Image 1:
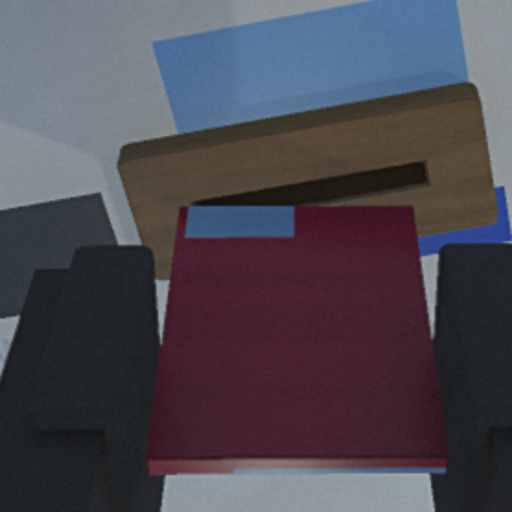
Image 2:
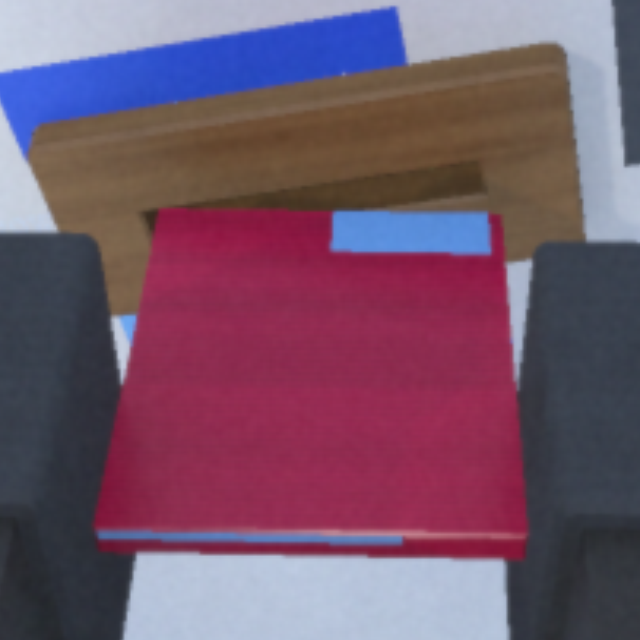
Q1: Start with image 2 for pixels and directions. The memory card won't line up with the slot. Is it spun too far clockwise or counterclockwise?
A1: It's spun 11° too far clockwise.

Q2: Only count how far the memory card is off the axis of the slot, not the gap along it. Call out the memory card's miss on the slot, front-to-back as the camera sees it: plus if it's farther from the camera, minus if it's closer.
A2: -1 mm

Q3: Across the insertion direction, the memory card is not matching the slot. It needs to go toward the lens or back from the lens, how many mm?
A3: Back from the lens, 1 mm.

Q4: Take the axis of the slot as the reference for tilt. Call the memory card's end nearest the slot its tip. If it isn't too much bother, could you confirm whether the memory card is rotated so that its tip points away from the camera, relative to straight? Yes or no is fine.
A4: Yes

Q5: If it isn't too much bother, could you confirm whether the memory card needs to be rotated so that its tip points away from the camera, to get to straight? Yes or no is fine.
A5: No

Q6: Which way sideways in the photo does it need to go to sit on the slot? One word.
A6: left

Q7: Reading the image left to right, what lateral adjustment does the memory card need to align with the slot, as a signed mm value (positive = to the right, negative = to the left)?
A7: -1 mm
